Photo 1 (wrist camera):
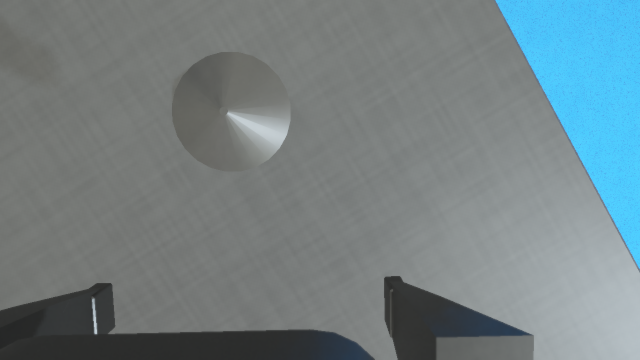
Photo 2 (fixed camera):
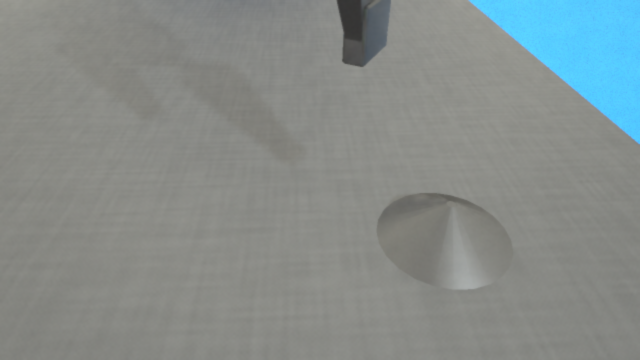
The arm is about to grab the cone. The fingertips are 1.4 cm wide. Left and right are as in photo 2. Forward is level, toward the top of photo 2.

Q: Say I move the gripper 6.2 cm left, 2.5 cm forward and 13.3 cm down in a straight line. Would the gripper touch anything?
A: Yes
